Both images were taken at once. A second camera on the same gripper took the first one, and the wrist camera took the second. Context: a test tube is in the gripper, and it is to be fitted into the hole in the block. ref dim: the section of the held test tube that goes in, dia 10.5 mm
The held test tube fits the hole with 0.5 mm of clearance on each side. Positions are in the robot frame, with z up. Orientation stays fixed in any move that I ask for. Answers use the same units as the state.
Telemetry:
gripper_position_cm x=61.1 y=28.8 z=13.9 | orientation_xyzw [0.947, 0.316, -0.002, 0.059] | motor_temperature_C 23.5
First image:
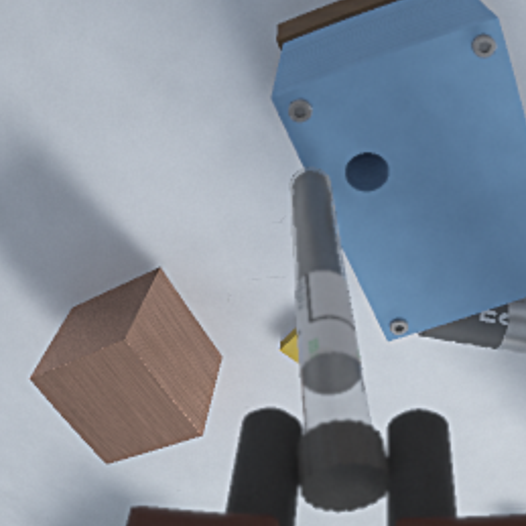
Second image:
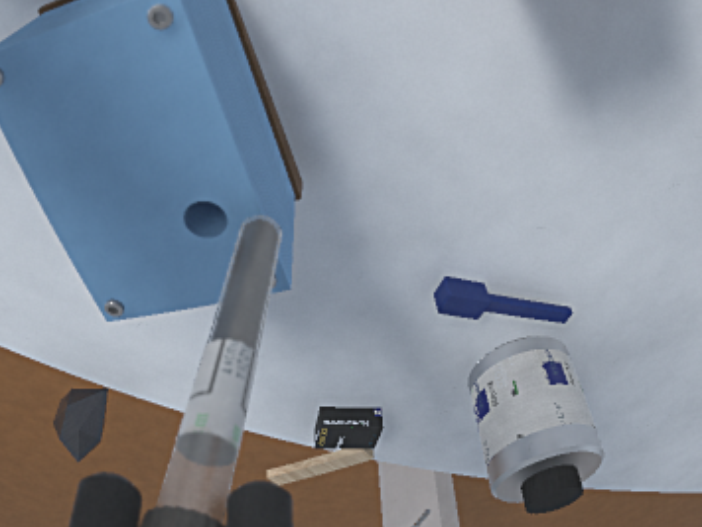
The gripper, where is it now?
x=61.1 y=28.8 z=13.9
